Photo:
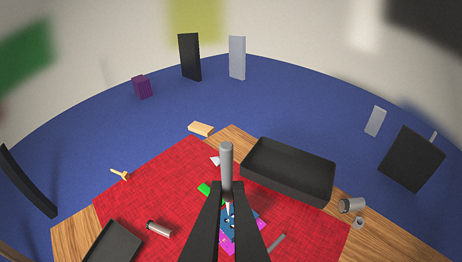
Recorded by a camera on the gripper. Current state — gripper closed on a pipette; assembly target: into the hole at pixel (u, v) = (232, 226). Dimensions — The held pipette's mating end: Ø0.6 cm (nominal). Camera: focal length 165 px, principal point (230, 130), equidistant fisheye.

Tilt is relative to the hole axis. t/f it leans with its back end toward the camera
true
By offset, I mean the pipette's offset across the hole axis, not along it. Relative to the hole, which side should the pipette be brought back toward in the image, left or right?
Right
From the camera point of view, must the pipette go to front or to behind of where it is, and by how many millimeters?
To behind, 12.0 mm
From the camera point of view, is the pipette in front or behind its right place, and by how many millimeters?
In front, 12.0 mm
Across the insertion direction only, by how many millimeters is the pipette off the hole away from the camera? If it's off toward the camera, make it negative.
-12.0 mm
